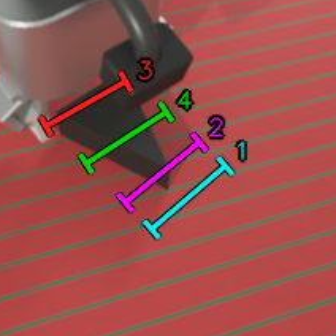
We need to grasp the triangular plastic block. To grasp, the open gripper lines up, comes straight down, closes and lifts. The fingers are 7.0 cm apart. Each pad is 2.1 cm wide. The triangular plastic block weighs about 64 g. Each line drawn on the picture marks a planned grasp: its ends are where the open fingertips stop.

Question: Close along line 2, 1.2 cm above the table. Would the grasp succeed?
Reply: Yes
